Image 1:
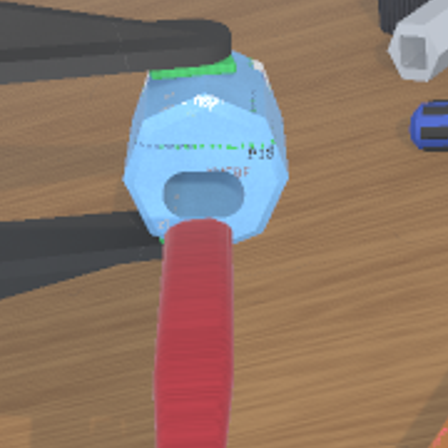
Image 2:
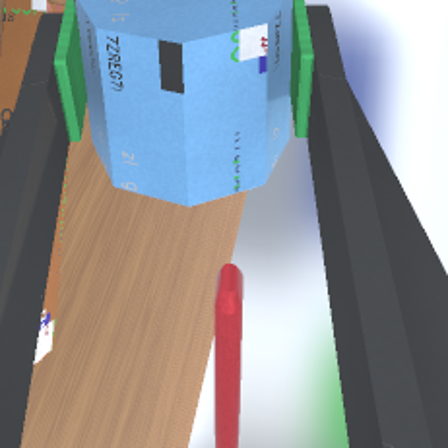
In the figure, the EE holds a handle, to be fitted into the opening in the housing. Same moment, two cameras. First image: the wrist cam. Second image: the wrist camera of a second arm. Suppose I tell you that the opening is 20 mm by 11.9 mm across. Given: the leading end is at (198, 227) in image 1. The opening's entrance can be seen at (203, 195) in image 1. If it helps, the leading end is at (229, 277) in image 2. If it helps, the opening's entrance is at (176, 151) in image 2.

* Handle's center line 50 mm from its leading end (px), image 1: (193, 370)
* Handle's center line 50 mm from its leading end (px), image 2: (227, 413)
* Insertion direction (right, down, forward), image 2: [-0.05, -0.85, -0.52]
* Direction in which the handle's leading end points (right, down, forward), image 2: [-0.03, -0.85, -0.52]
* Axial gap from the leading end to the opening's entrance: 36.0 mm
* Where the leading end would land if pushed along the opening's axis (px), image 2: (227, 151)
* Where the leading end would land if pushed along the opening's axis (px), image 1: (201, 152)

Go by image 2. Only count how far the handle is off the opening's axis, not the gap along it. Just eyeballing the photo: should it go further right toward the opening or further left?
It should go further left.

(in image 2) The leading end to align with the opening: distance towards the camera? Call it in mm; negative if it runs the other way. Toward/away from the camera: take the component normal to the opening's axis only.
-0.6

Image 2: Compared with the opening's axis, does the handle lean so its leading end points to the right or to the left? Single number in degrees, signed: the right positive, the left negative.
1

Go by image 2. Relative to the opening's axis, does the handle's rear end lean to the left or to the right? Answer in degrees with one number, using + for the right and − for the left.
-1

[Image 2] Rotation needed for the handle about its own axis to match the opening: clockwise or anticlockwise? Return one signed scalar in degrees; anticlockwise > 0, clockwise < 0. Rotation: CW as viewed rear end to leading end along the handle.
-5
